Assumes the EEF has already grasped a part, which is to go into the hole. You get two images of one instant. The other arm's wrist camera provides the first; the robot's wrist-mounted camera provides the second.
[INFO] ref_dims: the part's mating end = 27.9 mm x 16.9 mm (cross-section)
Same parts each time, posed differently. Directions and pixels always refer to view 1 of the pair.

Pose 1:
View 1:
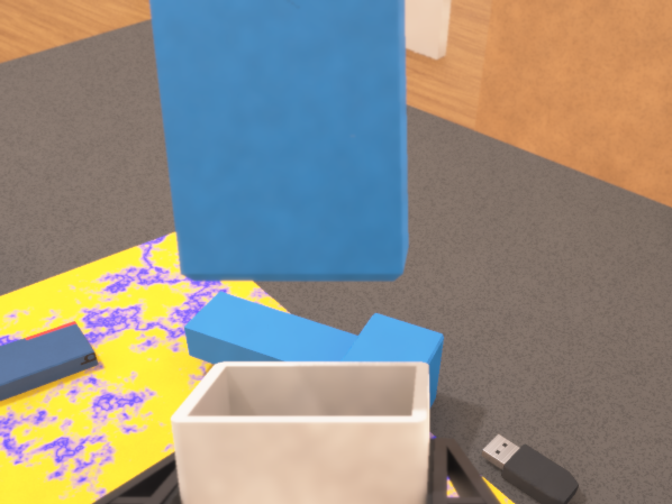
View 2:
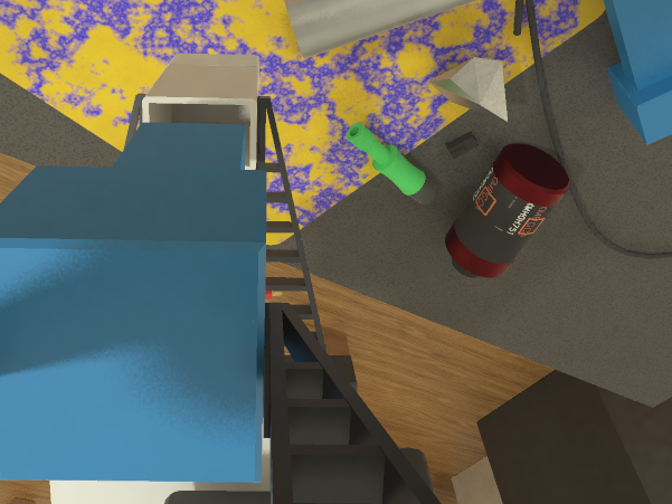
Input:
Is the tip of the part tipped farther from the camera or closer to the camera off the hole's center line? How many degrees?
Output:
0 degrees
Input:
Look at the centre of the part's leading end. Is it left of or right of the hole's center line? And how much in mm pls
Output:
0.0 mm
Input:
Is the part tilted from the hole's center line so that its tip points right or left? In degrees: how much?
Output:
0 degrees
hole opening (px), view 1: [311, 389]
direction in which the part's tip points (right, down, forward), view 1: [0.00, 0.95, 0.32]

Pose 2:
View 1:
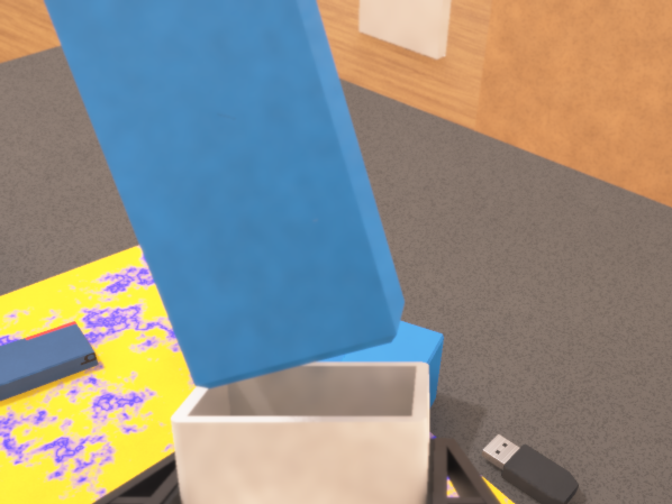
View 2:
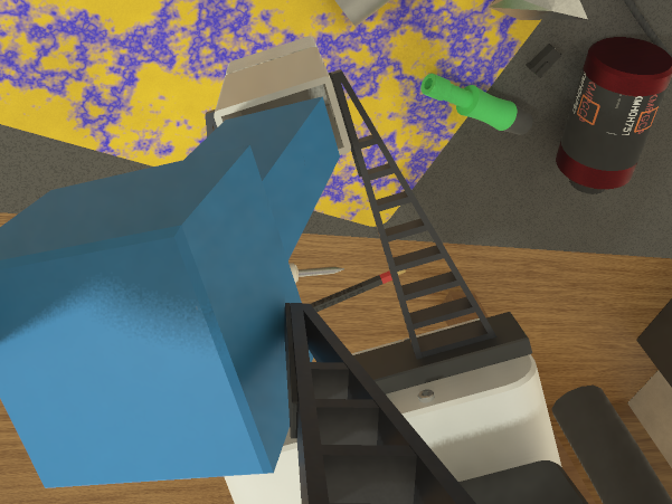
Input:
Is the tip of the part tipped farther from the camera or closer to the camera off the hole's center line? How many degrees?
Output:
closer, 4 degrees
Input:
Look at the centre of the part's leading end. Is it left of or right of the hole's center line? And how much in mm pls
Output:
right, 0.1 mm
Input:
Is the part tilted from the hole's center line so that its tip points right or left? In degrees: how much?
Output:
right, 15 degrees
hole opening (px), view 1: [311, 389]
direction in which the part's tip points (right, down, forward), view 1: [0.26, 0.92, 0.28]
